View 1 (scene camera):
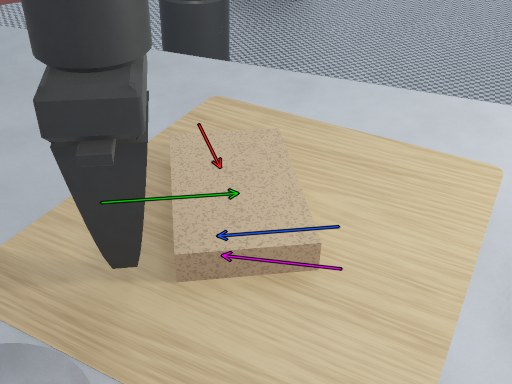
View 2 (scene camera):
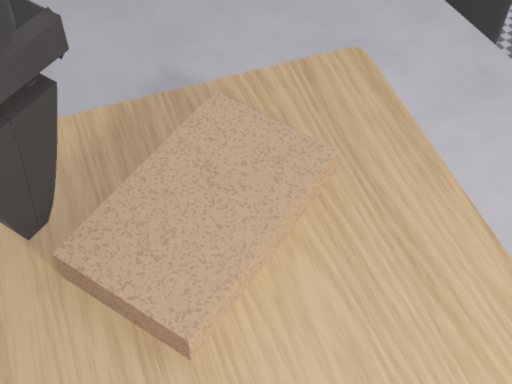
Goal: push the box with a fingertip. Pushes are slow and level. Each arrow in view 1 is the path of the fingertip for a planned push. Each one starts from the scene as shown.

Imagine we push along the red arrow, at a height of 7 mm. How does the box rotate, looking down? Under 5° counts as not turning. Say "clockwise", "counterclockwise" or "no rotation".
no rotation

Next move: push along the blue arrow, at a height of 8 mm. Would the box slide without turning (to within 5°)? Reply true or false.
false

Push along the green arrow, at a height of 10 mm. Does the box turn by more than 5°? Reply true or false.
false
